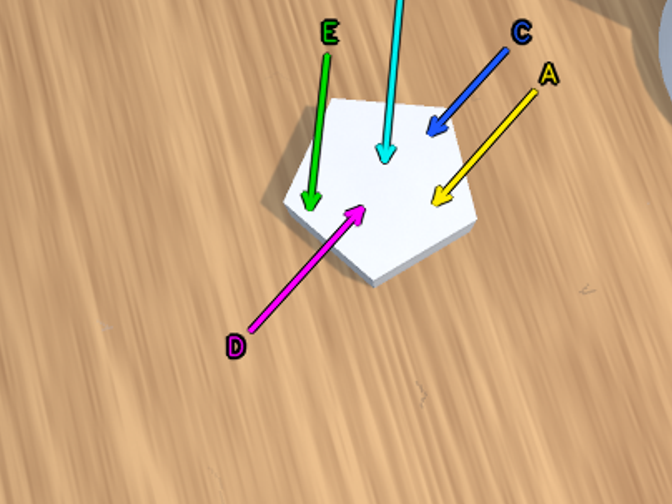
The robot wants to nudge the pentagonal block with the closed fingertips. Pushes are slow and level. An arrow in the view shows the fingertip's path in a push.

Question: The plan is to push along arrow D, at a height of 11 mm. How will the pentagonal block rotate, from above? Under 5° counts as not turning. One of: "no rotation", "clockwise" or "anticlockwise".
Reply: no rotation
